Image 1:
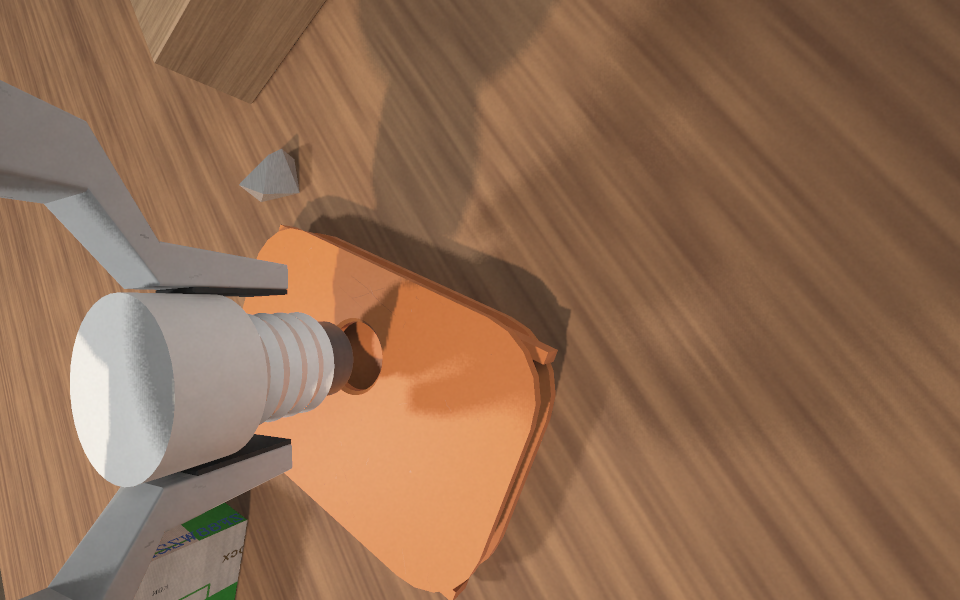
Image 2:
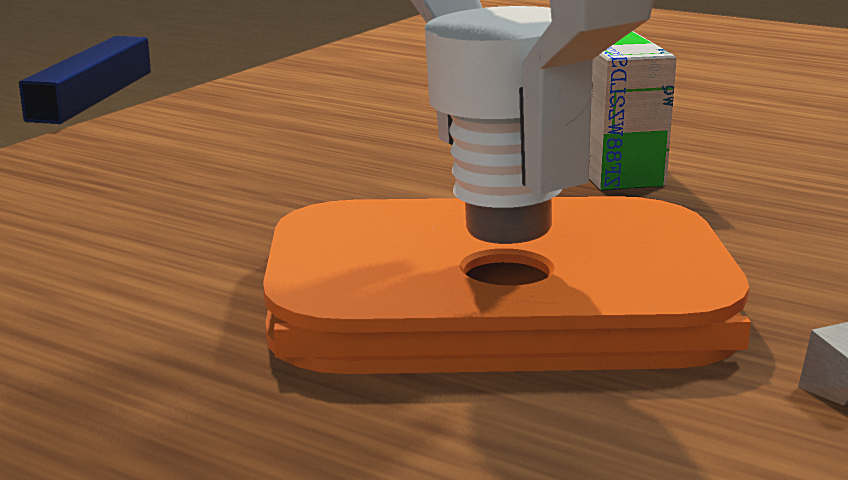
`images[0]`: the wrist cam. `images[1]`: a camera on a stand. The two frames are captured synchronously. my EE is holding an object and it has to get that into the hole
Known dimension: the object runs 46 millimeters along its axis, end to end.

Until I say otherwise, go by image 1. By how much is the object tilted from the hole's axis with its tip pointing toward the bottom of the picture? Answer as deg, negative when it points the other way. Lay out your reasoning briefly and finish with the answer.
Tip at (326, 357)
30 mm back along its center line: (212, 374)
If it were straight, that would be at (206, 372)
The difference has a component of 3.2 px toward the bottom of the picture
At about 5.08 px/mm, that's 3.2 / 5.08 = 0.6 mm
Its rear end leans asin(0.6 / 30) = 1° that way, so its tip points toward the top of the picture
So: -1
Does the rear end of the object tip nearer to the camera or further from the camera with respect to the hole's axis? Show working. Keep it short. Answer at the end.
Tip at (326, 357)
30 mm back along its center line: (212, 374)
If it were straight, that would be at (206, 372)
The difference has a component of 5.2 px nearer to the camera
At about 2.87 px/mm, that's 5.2 / 2.87 = 1.8 mm
Its rear end leans asin(1.8 / 30) = 3° that way, so its tip points further from the camera
So: Nearer
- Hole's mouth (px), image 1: (353, 356)
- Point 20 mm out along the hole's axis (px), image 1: (290, 364)
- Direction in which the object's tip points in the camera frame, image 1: [0.44, 0.01, 0.90]
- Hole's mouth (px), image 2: (507, 266)
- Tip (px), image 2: (509, 228)
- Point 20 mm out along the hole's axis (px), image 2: (509, 181)
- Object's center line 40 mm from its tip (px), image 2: (502, 50)
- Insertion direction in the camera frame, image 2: [0.00, 0.93, 0.37]
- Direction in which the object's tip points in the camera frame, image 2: [0.06, 0.92, 0.38]
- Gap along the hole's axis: 9.4 mm
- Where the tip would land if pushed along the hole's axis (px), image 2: (508, 267)
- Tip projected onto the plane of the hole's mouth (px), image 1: (353, 354)
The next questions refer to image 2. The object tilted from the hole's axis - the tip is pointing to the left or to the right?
Right
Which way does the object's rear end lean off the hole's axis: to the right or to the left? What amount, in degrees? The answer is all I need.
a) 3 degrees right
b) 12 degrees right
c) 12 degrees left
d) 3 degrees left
d
